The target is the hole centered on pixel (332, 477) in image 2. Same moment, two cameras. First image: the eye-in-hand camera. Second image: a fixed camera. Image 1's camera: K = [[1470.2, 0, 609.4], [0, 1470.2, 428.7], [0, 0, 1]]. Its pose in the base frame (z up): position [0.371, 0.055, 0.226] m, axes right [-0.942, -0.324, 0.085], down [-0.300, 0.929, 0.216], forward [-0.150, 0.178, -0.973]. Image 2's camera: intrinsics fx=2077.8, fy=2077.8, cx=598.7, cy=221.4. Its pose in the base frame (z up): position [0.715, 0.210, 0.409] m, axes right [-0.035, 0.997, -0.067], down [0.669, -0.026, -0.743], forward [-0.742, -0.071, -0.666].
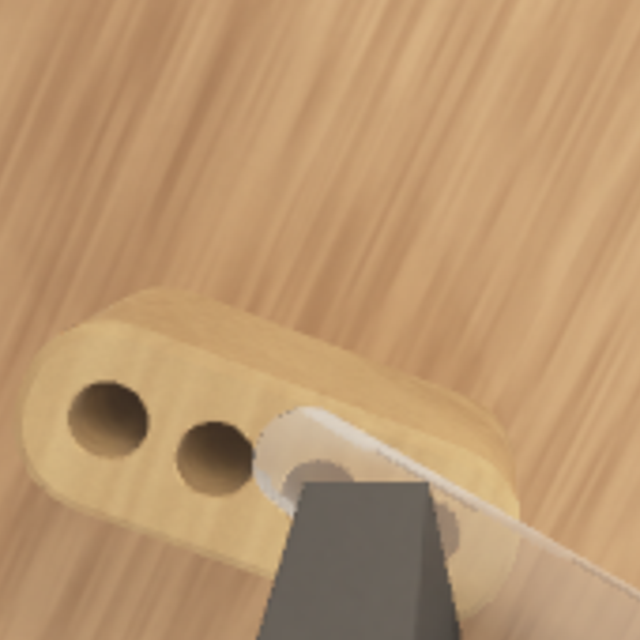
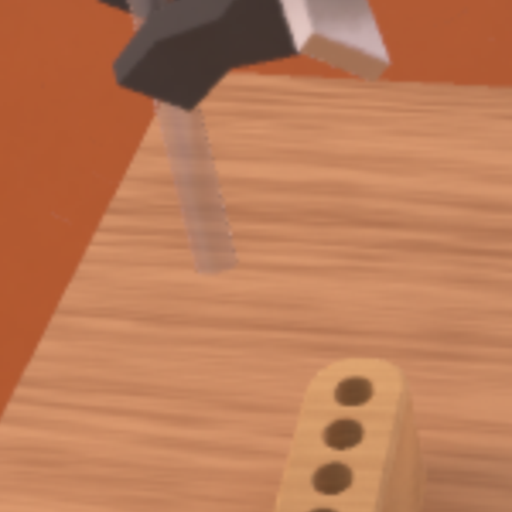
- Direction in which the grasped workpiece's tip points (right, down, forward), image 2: [0.17, 0.94, 0.31]
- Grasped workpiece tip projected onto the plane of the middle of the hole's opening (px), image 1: (354,352)
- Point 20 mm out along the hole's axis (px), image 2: (319,421)
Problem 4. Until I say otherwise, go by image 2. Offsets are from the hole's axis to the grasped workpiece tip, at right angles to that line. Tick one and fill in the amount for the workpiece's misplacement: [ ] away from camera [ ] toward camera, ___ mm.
Away from camera, 18 mm
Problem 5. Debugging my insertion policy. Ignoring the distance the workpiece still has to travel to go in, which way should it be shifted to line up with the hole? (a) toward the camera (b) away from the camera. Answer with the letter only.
a
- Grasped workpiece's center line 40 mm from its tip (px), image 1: (483,582)
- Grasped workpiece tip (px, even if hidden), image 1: (301,456)
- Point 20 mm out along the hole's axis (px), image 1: (184,500)
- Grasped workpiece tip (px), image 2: (217,268)
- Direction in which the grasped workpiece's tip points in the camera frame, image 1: [-0.49, -0.20, 0.85]
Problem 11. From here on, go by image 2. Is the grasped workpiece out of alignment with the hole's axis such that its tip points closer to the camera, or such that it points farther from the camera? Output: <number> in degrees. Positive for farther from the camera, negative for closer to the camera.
-24
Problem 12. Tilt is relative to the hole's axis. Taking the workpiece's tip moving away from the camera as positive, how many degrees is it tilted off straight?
-24°
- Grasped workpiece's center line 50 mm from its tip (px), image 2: (164,55)
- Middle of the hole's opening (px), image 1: (214,460)
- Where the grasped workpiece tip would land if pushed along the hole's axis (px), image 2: (262,438)
